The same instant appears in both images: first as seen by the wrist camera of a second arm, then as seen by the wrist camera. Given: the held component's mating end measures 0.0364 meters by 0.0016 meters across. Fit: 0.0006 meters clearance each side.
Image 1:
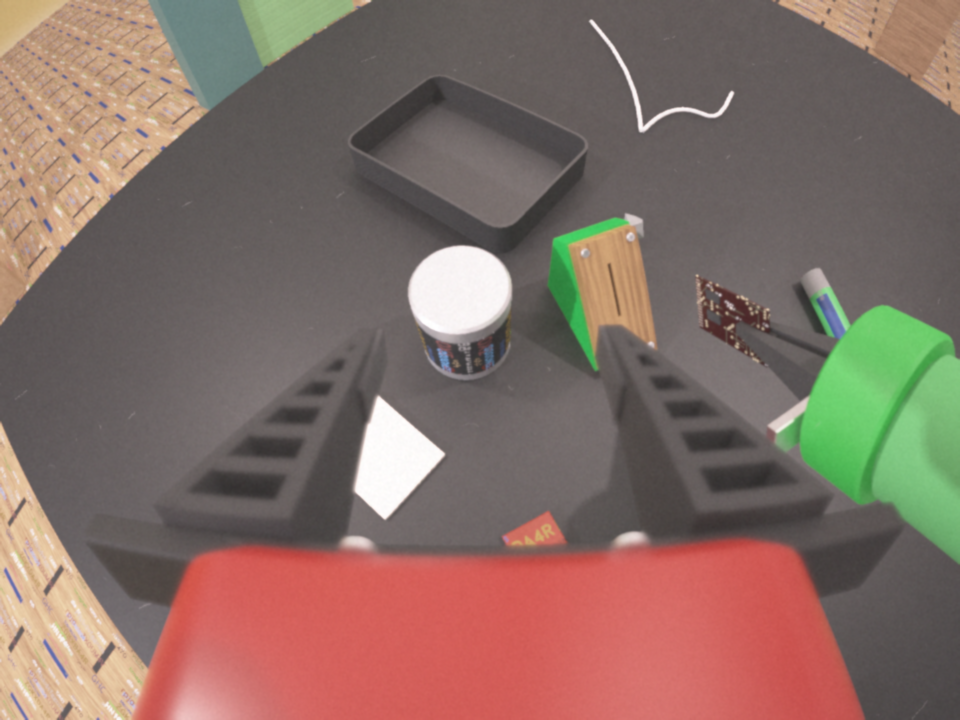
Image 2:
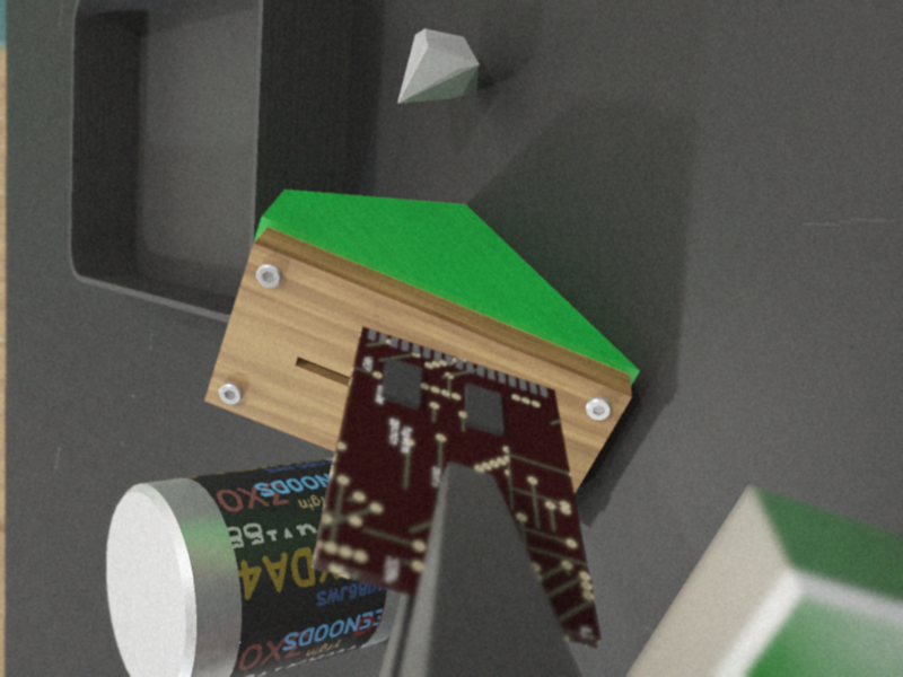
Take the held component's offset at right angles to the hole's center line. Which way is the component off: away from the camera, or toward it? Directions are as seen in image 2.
toward
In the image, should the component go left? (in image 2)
Yes
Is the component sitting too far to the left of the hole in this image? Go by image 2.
No
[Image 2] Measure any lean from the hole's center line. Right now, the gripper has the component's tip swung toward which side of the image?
Left
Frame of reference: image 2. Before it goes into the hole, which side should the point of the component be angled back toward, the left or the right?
It should be angled back toward the right.
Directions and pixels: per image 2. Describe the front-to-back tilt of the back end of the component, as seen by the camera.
Leaning toward the camera
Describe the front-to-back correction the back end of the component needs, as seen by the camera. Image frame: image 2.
Leaning away from the camera
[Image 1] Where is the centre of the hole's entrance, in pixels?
(614, 290)
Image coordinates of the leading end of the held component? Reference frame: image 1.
(698, 301)
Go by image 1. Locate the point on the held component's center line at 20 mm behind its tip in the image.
(720, 313)
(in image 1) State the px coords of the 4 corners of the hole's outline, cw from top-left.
(607, 263), (610, 262), (621, 315), (618, 317)
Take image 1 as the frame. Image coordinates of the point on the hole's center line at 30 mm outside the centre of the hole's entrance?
(639, 302)
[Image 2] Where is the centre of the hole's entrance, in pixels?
(372, 391)
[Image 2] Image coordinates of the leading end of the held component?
(458, 361)
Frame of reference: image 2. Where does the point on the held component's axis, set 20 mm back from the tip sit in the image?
(459, 422)
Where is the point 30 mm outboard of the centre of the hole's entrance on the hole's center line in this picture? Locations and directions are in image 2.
(343, 467)
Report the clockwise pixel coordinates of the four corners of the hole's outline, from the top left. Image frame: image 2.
(297, 356), (449, 416), (445, 425), (294, 365)
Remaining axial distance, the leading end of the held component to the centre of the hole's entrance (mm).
37.9 mm
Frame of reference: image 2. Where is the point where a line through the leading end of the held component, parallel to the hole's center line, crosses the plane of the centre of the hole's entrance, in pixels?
(478, 274)
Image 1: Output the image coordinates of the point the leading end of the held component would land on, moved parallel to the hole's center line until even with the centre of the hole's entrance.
(664, 287)
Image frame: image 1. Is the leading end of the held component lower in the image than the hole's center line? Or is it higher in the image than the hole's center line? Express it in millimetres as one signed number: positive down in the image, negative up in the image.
-15.6
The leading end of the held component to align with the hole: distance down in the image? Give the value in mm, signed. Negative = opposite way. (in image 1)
15.6
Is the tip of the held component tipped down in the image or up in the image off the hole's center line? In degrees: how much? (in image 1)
2.5° up
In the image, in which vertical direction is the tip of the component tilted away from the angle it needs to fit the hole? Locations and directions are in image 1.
Up
